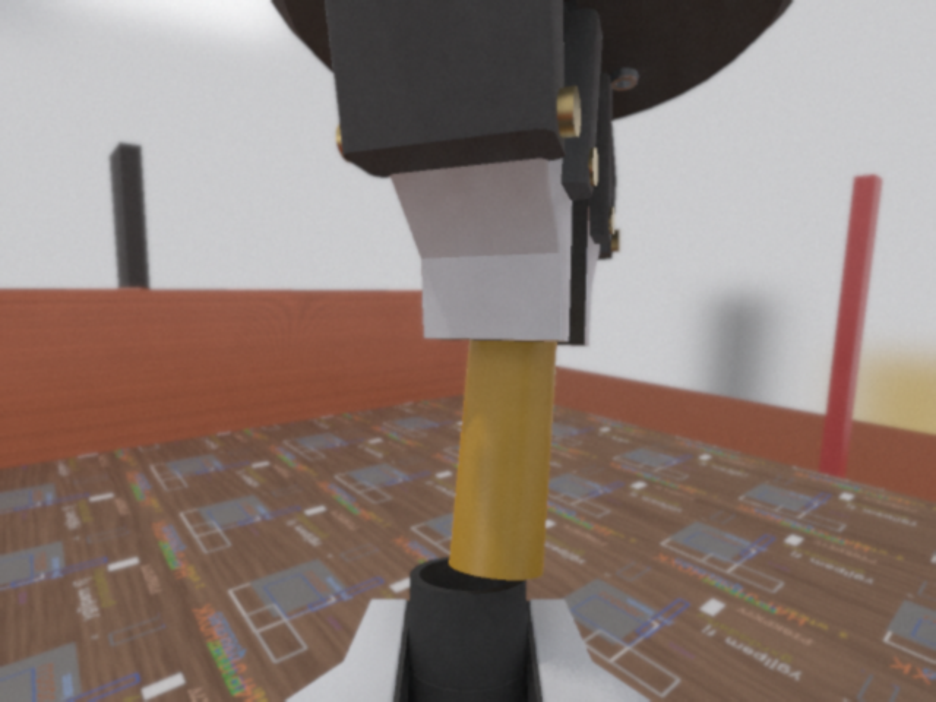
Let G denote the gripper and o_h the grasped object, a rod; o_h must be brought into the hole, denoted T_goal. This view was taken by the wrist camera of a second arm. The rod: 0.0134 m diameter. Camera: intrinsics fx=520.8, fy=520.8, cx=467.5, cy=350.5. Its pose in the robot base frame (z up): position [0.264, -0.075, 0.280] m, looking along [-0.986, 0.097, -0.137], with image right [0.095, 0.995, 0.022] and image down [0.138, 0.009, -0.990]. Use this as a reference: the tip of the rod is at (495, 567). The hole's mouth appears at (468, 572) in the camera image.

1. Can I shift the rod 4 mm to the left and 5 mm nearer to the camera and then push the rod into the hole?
No. That move goes the wrong way. Swing the rod's back end 5° to the left and 5° nearer to the camera, pivoting on its tip. Move the rod 4 mm to the left and 5 mm further from the camera. Then push it straight in.
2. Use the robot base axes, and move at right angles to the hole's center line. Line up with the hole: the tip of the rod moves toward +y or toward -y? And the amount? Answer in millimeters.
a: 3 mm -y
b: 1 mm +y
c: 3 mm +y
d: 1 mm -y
a
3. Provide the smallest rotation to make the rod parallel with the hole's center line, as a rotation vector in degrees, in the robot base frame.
[5, 5, 1]
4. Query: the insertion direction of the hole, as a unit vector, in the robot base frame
[0.23, 0.00, -0.97]
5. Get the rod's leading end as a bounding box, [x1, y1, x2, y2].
[449, 556, 543, 579]
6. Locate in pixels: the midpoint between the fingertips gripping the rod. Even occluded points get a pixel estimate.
(515, 342)
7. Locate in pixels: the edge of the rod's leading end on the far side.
(494, 557)
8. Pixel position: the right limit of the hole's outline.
(516, 573)
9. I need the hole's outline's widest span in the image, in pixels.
98 px
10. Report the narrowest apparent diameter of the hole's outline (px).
32 px
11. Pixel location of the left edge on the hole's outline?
(419, 572)
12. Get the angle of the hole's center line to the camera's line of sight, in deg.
72°
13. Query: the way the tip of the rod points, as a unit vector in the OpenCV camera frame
[-0.09, 0.98, -0.18]
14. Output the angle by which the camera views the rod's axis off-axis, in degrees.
78°
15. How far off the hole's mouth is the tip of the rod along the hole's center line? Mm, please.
2 mm
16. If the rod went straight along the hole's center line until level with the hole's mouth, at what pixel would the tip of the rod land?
(495, 584)
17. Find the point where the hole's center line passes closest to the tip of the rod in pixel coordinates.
(468, 556)
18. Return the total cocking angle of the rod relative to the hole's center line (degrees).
7°
